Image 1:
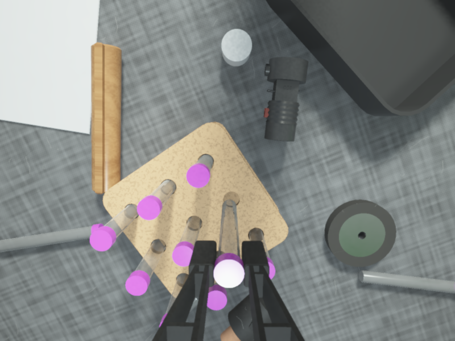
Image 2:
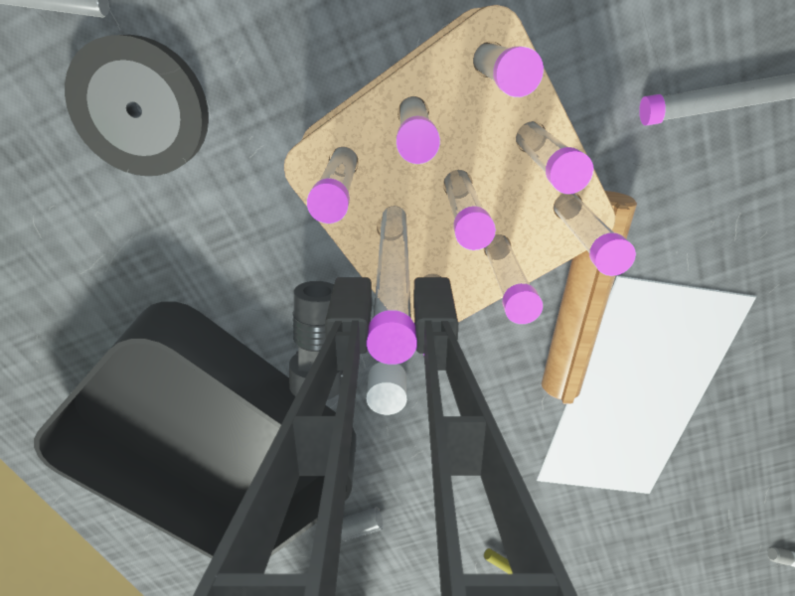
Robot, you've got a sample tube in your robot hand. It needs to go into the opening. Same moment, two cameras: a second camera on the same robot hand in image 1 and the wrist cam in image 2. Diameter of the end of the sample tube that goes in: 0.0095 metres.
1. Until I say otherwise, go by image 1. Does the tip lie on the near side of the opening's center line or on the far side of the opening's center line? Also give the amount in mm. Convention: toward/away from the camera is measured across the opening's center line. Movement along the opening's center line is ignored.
4.4 mm to the far side
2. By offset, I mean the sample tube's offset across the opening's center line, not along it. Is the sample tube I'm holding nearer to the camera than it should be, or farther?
It's farther than it should be.
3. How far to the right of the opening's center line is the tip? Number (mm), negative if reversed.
-1.5
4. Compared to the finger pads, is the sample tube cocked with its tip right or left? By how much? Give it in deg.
0 degrees
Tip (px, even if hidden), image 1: (229, 206)
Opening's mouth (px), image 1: (231, 199)
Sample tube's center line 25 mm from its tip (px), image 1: (229, 218)
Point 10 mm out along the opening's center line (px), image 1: (231, 203)
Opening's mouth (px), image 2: (390, 227)
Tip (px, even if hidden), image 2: (394, 217)
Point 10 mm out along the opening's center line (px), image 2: (390, 237)
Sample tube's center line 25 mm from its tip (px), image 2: (393, 241)
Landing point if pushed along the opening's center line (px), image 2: (394, 216)
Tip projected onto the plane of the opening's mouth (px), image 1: (229, 205)
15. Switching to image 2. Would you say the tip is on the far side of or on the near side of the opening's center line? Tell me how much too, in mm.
4.5 mm to the near side
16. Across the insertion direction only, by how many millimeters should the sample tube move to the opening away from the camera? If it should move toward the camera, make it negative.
+4.5 mm
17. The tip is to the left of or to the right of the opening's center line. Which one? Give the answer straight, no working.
Right
